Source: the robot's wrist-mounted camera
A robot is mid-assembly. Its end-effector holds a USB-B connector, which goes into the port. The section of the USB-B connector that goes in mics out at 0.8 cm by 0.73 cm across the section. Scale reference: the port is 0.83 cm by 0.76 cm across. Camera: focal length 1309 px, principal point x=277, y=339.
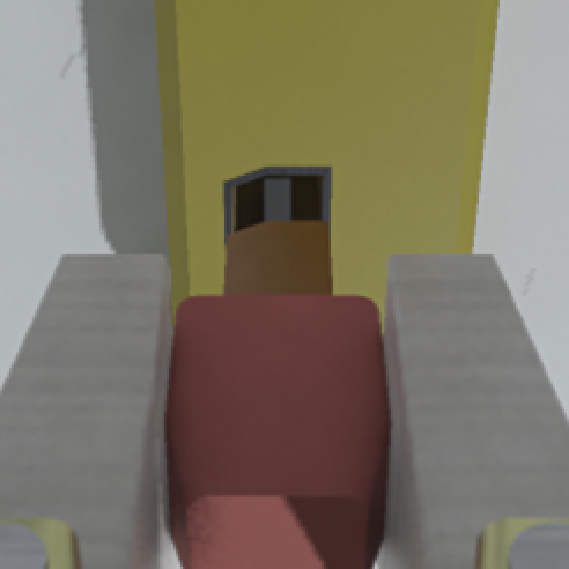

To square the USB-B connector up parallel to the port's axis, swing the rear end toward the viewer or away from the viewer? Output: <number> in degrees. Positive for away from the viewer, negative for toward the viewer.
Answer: 0.0

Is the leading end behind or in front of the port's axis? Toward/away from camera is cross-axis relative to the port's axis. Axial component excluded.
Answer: In front

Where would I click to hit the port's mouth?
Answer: x=277, y=216

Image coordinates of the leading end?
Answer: x=277, y=266

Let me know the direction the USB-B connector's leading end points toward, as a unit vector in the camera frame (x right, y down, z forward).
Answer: [0.00, -0.60, 0.80]

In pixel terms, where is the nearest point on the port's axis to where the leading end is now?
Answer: x=277, y=326

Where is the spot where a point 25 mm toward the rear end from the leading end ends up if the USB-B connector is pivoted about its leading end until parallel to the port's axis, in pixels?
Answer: x=277, y=506

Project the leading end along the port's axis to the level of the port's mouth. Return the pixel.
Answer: x=277, y=160

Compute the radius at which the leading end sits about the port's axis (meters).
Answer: 0.0054 m
